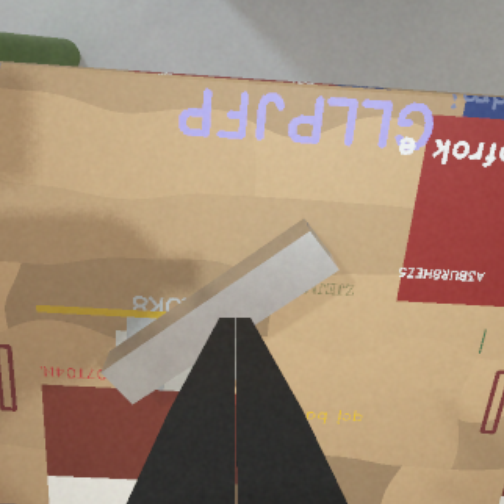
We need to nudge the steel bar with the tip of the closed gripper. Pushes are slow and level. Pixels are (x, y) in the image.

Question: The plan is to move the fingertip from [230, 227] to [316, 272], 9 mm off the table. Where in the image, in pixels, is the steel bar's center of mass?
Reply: [216, 313]

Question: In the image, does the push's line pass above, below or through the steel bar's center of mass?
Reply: Above it

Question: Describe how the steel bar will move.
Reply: It slides, and turns clockwise by about 20° (seen from above).
